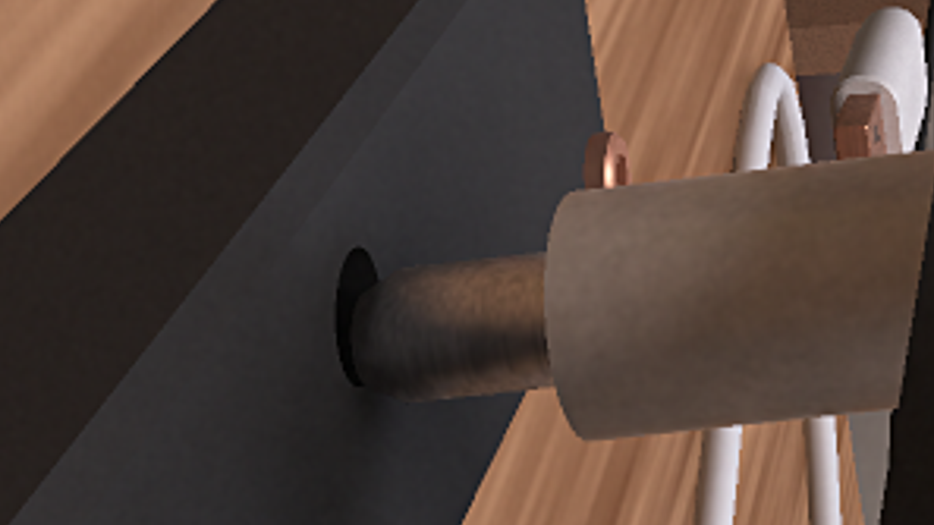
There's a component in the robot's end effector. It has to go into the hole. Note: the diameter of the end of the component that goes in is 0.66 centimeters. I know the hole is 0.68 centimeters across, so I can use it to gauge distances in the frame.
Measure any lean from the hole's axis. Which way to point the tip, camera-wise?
Toward the camera.
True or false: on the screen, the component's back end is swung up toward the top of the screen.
True
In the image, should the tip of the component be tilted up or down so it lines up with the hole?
up
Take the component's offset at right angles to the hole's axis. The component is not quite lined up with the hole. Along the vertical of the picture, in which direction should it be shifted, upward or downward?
Upward
